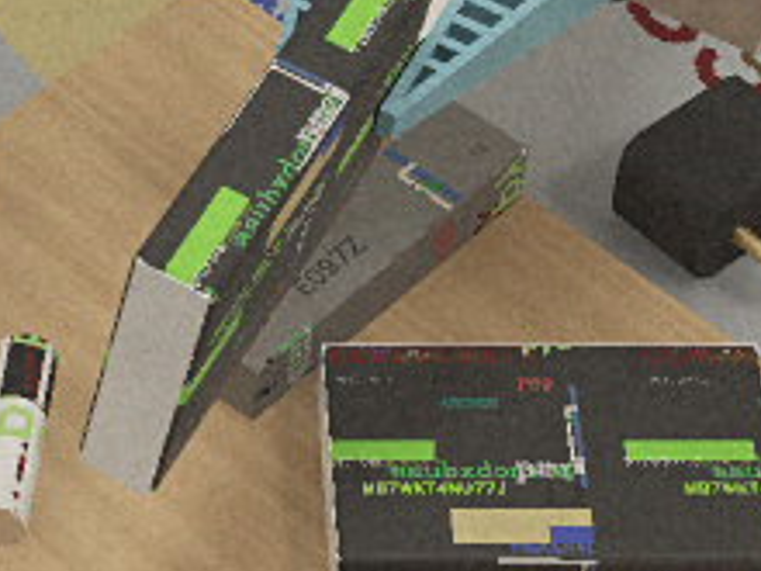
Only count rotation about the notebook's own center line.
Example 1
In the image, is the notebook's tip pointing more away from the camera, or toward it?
toward

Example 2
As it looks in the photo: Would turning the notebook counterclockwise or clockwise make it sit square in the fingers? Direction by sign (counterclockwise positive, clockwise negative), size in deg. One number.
+3.6
